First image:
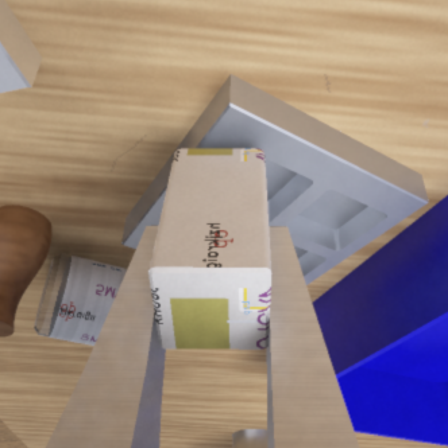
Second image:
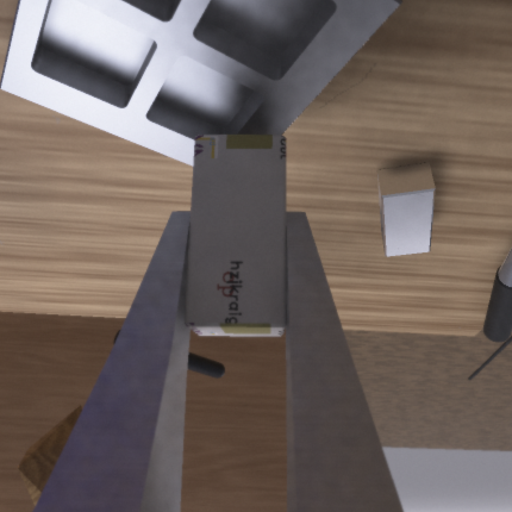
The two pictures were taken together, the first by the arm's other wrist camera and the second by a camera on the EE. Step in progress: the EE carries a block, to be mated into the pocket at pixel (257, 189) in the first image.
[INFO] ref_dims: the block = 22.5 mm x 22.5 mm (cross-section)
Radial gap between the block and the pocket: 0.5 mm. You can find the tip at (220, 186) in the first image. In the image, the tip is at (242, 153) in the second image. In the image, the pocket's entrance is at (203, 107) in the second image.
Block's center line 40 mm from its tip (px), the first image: (213, 290)
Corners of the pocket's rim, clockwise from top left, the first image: (244, 148), (315, 181), (268, 224), (201, 197)
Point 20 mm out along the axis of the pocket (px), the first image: (257, 247)
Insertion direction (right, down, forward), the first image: [0.01, -0.83, 0.55]
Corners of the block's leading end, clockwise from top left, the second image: (197, 134), (283, 134), (281, 170), (207, 170)
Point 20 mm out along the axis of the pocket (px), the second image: (197, 166)
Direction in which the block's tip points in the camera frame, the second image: [0.01, -0.96, 0.29]
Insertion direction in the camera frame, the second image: [0.01, -0.83, 0.55]
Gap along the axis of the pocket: 6.9 mm
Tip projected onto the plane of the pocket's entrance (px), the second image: (243, 135)
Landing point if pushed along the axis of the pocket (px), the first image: (221, 166)
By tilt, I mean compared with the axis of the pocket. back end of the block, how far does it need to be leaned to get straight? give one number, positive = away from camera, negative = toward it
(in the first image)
+17°
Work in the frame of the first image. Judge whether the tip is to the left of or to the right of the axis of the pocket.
Left
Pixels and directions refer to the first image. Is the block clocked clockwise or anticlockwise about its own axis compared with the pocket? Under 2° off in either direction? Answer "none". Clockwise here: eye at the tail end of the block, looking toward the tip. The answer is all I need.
Anticlockwise
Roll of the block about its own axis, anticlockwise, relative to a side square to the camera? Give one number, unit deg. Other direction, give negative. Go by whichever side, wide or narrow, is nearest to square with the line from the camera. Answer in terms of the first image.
5
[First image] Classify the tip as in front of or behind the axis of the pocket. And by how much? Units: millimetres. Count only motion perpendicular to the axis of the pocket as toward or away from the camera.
In front, 9.3 mm
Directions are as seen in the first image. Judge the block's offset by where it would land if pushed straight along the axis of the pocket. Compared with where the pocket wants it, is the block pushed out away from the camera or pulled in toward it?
Pulled in
